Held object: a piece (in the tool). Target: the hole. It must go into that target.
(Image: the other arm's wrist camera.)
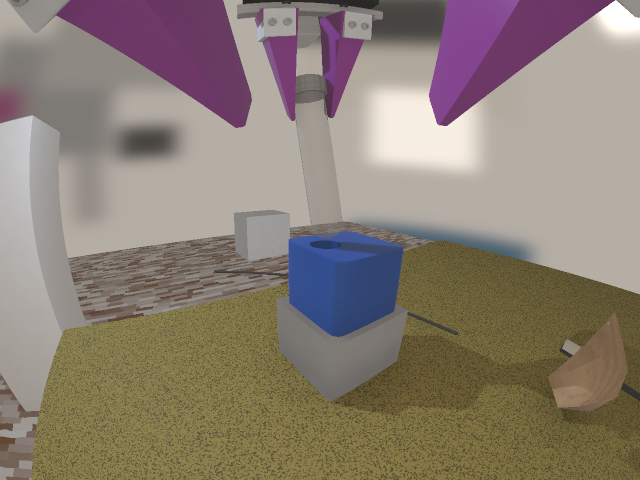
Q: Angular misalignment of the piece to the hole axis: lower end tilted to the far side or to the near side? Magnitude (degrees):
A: 0 degrees
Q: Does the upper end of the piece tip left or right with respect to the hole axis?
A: Left
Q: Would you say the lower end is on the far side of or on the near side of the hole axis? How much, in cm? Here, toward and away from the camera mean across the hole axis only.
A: Hard to tell from this view: probably between 0.10 cm to the near side and 1.10 cm to the far side. A closer look or another angle would help.
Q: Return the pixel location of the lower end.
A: (328, 237)
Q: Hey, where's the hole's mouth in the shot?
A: (325, 244)
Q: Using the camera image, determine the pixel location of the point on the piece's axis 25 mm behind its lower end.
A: (323, 202)
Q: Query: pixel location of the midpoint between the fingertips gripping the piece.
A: (310, 117)
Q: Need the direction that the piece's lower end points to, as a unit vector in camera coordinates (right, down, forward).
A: [0.14, 0.96, 0.22]
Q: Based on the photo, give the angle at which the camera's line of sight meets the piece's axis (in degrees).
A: 77
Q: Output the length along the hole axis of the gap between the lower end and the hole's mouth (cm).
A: 0.46
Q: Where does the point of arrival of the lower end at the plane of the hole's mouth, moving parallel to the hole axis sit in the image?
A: (328, 244)
